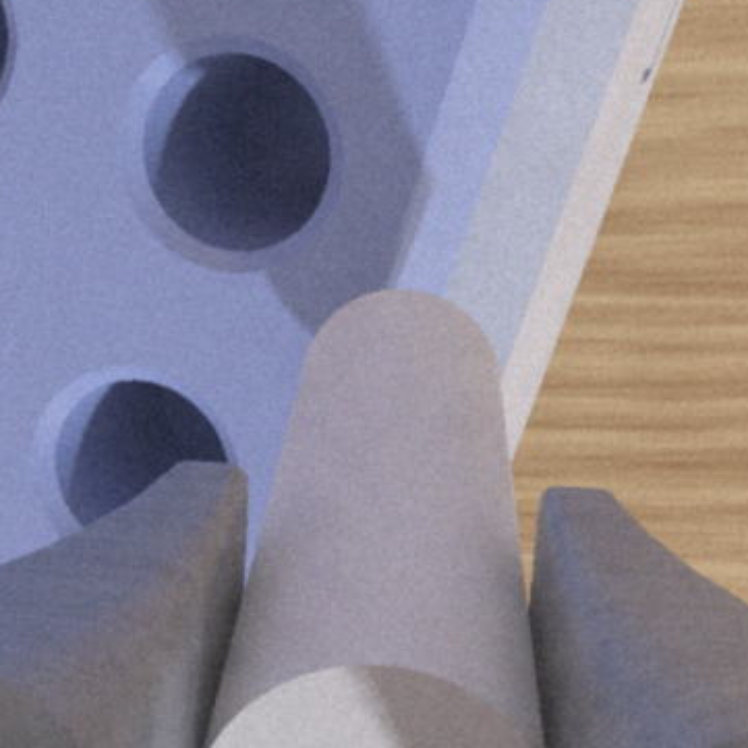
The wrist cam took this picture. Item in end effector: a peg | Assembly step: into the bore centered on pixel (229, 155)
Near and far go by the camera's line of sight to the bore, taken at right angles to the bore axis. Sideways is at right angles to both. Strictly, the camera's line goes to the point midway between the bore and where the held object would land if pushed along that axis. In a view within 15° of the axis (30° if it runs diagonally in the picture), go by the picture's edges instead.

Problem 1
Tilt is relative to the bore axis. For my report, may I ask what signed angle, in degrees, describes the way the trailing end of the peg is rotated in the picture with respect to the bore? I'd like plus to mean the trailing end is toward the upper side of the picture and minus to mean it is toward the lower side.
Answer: -8.6°

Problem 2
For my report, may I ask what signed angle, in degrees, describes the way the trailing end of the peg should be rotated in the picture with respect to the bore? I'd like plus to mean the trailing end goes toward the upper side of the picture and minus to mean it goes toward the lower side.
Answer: +8.6°

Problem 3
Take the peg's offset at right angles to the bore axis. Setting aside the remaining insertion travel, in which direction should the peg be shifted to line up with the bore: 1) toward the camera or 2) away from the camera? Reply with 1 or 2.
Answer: 2

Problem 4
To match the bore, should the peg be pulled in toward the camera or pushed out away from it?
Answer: Pushed out

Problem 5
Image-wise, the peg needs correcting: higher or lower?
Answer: Higher

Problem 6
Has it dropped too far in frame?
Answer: Yes

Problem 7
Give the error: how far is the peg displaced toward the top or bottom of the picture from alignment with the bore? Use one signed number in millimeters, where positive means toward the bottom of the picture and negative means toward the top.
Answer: +24 mm

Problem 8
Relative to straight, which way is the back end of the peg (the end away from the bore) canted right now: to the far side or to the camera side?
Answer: Camera side
